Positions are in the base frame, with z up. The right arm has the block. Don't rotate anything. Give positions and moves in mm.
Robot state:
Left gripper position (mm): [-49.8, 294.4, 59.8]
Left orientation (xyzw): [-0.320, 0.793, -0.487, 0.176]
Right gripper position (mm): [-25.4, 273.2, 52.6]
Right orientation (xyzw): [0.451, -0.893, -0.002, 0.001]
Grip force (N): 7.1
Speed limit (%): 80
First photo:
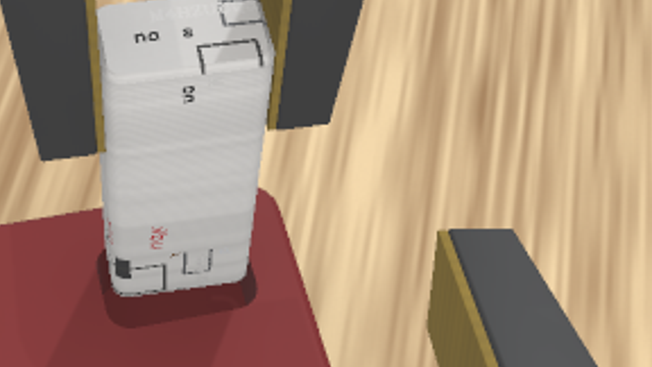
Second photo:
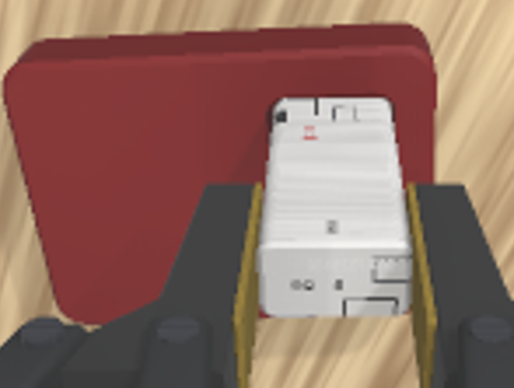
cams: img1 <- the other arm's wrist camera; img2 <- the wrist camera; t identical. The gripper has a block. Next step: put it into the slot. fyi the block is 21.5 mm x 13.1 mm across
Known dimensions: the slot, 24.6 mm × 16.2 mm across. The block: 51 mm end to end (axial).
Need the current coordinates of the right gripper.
[-25.4, 273.2, 52.6]
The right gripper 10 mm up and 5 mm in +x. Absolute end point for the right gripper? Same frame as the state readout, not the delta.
[-20.4, 273.2, 62.6]
